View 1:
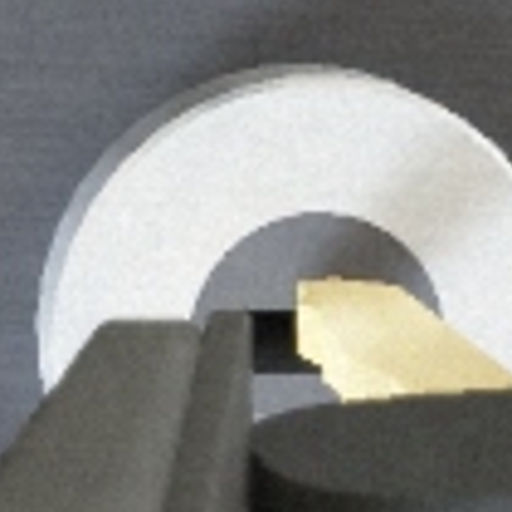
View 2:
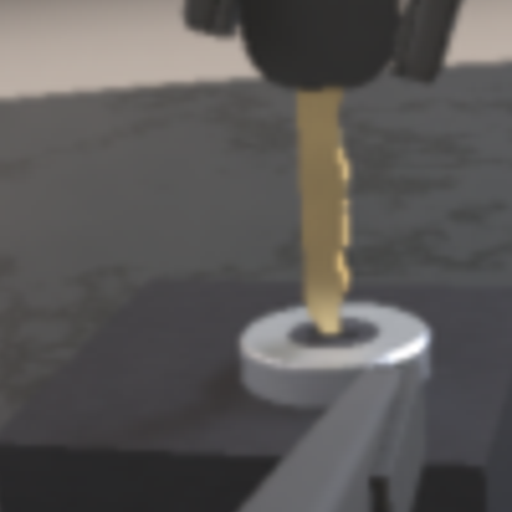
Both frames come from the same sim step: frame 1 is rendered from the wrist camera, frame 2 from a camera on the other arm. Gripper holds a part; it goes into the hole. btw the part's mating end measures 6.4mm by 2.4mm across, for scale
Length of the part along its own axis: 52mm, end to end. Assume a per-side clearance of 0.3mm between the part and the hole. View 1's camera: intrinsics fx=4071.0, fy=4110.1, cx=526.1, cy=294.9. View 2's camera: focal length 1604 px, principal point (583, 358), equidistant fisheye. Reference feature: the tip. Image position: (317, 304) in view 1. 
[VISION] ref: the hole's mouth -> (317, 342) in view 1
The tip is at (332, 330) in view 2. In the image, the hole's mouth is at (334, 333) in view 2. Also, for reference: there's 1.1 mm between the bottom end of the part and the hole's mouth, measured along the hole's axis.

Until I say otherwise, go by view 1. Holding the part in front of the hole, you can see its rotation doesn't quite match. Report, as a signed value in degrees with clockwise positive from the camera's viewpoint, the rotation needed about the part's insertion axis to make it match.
+5 degrees
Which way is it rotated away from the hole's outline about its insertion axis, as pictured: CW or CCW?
CCW
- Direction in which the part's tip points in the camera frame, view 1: [-0.23, -0.15, 0.96]
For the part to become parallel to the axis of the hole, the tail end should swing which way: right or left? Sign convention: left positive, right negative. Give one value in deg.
0
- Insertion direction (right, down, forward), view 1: [-0.23, -0.15, 0.96]
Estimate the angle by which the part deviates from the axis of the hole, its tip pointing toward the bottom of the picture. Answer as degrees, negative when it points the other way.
0
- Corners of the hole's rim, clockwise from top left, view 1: (245, 308), (392, 313), (388, 376), (241, 372)
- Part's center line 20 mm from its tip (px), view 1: (404, 378)
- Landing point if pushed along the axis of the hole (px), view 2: (333, 338)
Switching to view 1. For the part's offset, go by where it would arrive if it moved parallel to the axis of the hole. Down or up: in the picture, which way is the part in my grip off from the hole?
up
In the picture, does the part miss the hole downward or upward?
It misses upward in the picture.
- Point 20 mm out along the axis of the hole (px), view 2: (327, 187)
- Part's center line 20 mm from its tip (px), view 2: (326, 182)
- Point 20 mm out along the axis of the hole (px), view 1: (403, 418)
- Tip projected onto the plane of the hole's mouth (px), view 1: (313, 301)
